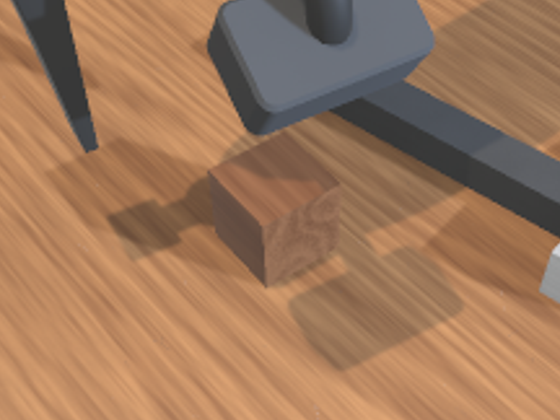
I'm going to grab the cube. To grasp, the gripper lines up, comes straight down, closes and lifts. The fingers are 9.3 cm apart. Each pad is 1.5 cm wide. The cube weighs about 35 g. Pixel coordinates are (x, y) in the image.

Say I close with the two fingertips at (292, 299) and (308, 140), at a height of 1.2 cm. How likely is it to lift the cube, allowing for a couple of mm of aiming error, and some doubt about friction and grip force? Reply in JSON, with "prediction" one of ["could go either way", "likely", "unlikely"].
{"prediction": "could go either way"}
